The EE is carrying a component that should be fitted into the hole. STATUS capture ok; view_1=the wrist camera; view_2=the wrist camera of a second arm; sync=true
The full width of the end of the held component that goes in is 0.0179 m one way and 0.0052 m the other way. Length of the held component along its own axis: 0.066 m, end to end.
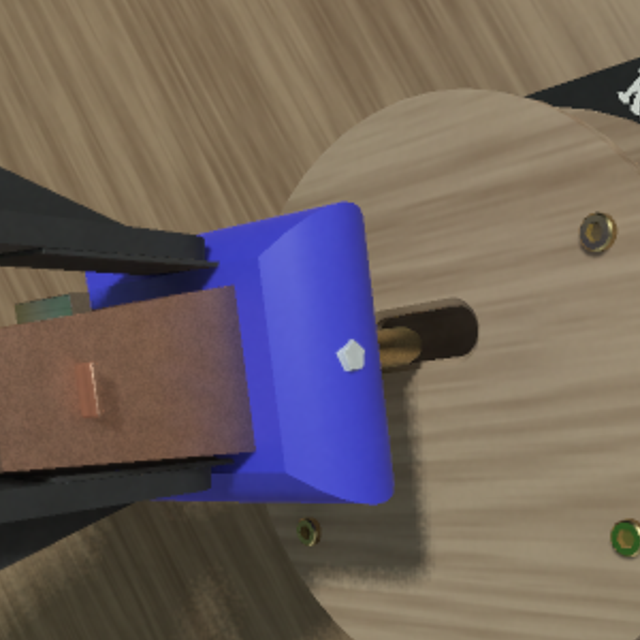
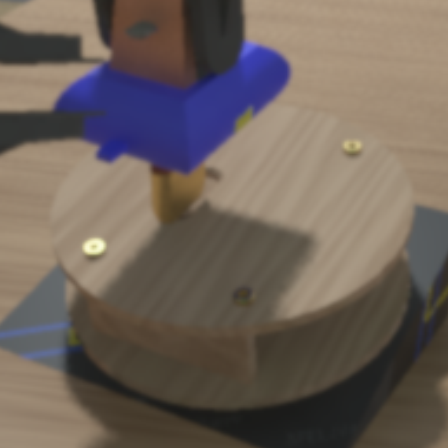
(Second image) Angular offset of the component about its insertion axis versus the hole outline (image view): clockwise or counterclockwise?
clockwise
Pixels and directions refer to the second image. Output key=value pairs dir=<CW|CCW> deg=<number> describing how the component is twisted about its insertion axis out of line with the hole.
dir=CW deg=1.9
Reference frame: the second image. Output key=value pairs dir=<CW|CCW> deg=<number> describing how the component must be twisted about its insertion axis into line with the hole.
dir=CCW deg=1.9
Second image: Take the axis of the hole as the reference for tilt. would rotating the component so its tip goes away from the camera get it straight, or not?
yes
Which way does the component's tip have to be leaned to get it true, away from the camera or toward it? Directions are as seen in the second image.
Away
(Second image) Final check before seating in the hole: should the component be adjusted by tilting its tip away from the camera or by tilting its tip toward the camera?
It should be adjusted by tilting its tip 2.5° away from the camera.
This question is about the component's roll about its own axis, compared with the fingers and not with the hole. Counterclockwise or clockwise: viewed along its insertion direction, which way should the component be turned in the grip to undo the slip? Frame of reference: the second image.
It should be turned clockwise in the grip.
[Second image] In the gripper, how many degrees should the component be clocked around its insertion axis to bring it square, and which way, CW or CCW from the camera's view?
3.5° CW
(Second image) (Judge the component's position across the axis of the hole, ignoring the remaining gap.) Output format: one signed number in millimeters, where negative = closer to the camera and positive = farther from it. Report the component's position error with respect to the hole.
-5.8
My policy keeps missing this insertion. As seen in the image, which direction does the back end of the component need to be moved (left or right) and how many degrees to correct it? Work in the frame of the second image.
Left, 4.6 degrees
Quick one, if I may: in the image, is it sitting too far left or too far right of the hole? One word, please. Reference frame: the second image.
left
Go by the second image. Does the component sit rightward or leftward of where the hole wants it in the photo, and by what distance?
Leftward, 3.0 mm
